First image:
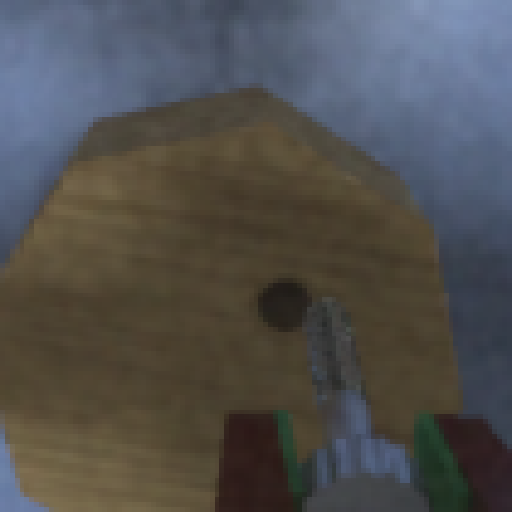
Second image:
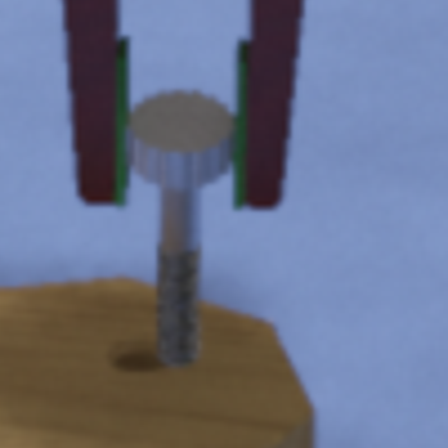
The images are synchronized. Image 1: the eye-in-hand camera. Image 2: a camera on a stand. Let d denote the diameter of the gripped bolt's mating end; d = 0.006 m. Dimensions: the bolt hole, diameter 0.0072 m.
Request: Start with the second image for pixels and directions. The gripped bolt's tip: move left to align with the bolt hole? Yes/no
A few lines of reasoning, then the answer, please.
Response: Tip at [177, 355], bolt hole at [140, 355]
Gap along the axis ≈ 0.7 mm
Pushed straight in, it lands at [177, 359]
Its miss has a component of 37.7 px right
Scale that way ≈ 7.17 px/mm
Offset = 37.7 / 7.17 = 5.3 mm
So: yes
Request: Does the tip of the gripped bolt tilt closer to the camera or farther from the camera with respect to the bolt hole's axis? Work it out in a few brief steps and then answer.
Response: Tip at [177, 355]
30 mm back along its center line: [180, 184]
If it were straight, that would be at [178, 160]
The difference has a component of 19.6 px closer to the camera
At about 3.25 px/mm, that's 19.6 / 3.25 = 6.0 mm
Its tail end leans asin(6.0 / 30) = 12° that way, so its tip points farther from the camera
So: farther
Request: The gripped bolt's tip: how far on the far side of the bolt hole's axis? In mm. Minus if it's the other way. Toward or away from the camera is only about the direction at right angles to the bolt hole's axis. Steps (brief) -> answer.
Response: The second image: tip at [177, 355], bolt hole at [140, 355]
The first image: tip at [326, 318], bolt hole at [285, 308]
Let g be the gap along the axis, d the offset away from the second image's camera, and s the offset to the right in the second image
s ≈ 5.3 mm
In the second image it looks 0.0 mm out along the axis: 0.87 g + 0.49 d = 0.0
In the first image it looks 2.1 mm out along the axis: 0.33 g - 0.93 d + 0.16 s = 2.1
Solving: g = 0.6 mm, d = -1.1 mm
So: -1.1
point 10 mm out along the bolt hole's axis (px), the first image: [290, 335]
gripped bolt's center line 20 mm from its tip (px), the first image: [342, 408]
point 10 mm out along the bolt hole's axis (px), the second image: [139, 292]
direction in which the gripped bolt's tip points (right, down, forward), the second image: [-0.01, 0.80, 0.60]
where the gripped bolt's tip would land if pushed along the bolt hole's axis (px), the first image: [326, 316]
